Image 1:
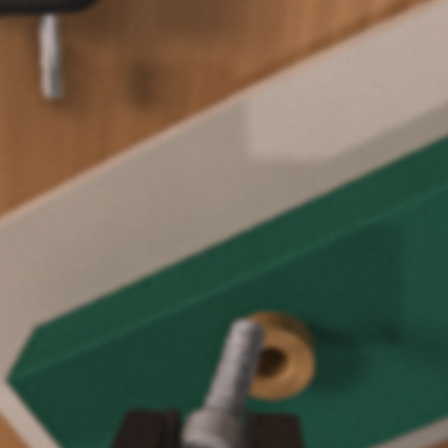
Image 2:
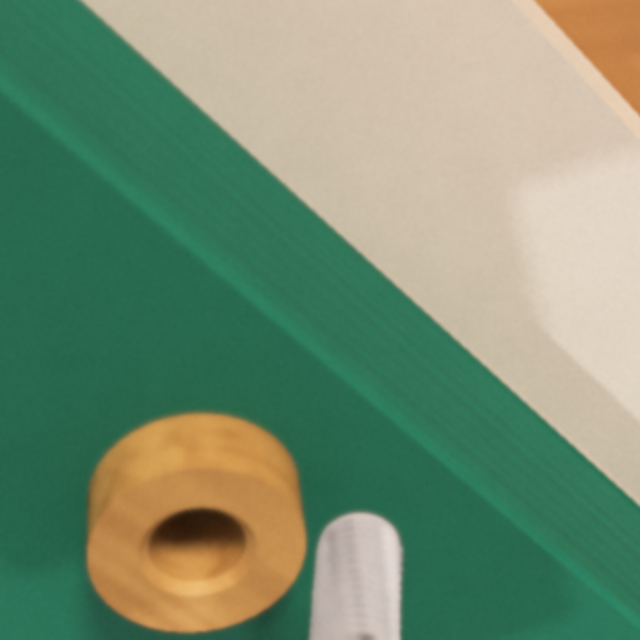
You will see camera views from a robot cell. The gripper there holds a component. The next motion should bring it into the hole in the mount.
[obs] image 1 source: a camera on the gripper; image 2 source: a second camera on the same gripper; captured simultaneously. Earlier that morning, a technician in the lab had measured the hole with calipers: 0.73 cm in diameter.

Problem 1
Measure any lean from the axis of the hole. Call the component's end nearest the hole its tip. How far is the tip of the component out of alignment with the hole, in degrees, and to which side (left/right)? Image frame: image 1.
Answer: 8.0 degrees, right

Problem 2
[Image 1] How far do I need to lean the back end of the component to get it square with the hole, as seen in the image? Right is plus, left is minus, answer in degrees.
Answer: 8.0°

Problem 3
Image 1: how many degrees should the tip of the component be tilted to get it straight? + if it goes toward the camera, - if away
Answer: -7.3°

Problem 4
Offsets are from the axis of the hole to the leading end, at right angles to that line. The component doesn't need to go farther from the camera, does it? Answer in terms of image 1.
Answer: Yes, it does.

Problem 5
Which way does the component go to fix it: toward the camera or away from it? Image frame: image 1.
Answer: Away from the camera, 12 mm.
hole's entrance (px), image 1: [270, 365]
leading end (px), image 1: [248, 332]
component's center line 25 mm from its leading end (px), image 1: [215, 436]
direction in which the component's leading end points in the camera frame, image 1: [0.15, -0.45, 0.88]
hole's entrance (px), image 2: [197, 552]
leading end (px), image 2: [359, 546]
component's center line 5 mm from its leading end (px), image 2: [357, 589]
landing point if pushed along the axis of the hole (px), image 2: [347, 474]
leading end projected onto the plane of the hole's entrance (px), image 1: [251, 309]

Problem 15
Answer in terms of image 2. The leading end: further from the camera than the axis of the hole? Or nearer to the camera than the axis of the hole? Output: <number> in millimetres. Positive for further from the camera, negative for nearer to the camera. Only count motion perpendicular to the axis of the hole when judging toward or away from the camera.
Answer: -6
